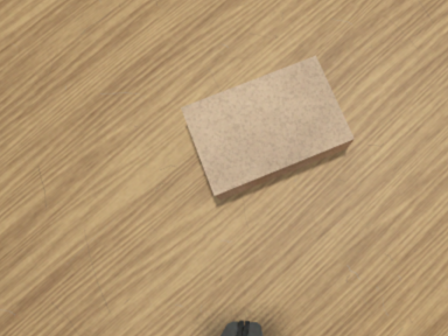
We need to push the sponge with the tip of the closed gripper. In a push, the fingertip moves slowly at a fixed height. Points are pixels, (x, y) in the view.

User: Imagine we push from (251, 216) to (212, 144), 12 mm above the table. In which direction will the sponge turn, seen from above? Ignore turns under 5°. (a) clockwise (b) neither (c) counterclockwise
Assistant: a
